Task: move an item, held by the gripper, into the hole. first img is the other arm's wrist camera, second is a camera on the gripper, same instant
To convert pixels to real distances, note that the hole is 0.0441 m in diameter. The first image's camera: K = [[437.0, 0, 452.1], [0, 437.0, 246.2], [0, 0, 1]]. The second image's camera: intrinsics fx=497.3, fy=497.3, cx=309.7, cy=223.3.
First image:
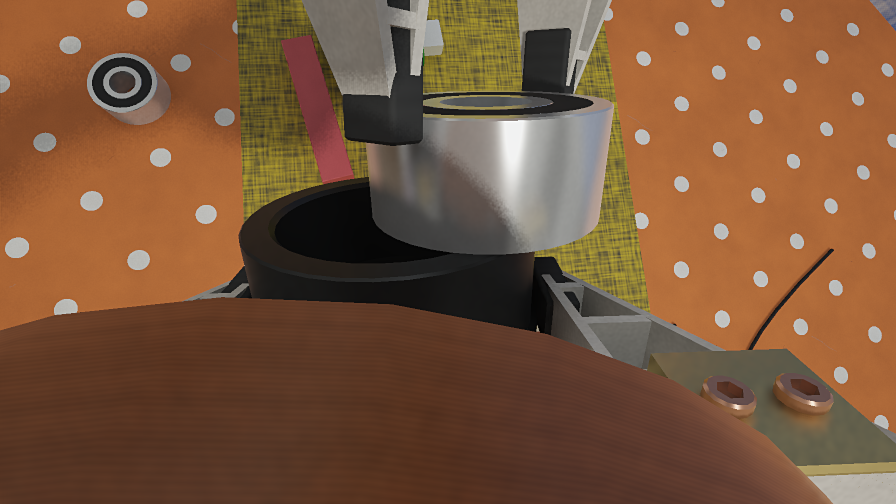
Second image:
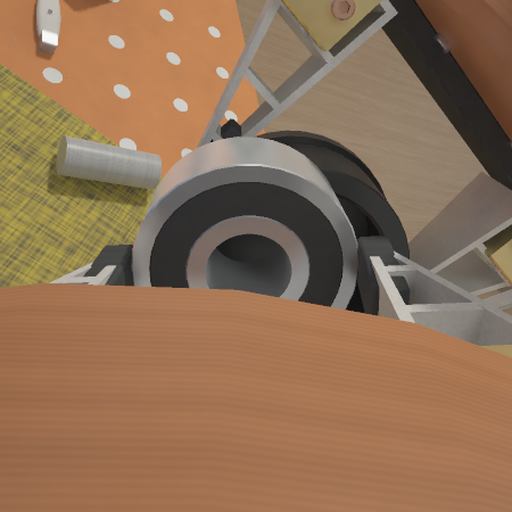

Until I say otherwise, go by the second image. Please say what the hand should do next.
Shift the item 10.6 mm to the right and 14.5 mm further from the camera. Then slide it straight in.
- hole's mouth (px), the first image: (392, 211)
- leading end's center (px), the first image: (484, 207)
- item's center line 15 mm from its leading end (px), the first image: (485, 130)
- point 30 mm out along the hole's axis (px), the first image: (380, 42)
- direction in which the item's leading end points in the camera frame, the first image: [0.01, 0.91, 0.41]
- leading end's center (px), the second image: (246, 230)
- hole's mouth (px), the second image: (299, 276)
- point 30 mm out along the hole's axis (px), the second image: (318, 355)
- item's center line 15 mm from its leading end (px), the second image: (248, 260)
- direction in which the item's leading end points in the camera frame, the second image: [-0.14, -0.40, 0.91]
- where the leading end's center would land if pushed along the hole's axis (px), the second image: (246, 230)
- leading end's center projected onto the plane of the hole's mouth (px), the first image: (483, 208)
